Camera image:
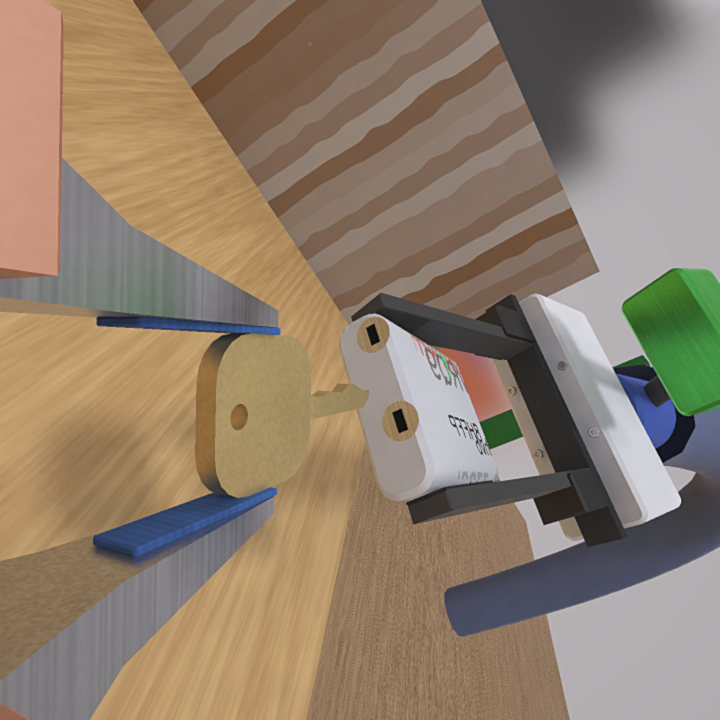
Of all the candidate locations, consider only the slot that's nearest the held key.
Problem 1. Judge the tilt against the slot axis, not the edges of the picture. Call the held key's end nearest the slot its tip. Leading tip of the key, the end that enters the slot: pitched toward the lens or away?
Away

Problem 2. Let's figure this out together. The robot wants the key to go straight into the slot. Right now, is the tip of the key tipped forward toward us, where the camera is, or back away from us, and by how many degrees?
Back away from us, 8 degrees.

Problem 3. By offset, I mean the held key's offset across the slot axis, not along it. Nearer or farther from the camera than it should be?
nearer

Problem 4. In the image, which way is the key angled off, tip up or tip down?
Tip up

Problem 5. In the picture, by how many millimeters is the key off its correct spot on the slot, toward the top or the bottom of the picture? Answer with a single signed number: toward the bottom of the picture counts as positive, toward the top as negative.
-4.4 mm

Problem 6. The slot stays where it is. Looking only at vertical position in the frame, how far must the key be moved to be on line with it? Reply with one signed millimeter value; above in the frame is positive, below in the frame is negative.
-4.4 mm

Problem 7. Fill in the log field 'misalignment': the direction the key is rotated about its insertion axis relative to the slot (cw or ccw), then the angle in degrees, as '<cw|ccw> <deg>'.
cw 27
